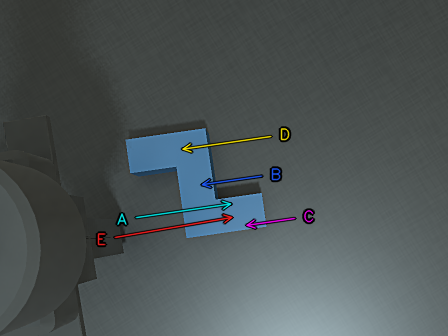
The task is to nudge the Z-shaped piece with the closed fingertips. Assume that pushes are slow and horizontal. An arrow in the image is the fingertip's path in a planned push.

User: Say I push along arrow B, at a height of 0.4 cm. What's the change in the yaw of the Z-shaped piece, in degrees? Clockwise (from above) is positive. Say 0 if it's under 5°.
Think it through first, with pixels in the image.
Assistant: The push goes from (261, 176) to (202, 184).
In the image, it goes mostly left.
The center of mass is at (198, 184).
The push's line passes through the center of mass.
Pushing left, through the center of mass, slides it with almost no turn.
Answer: 0
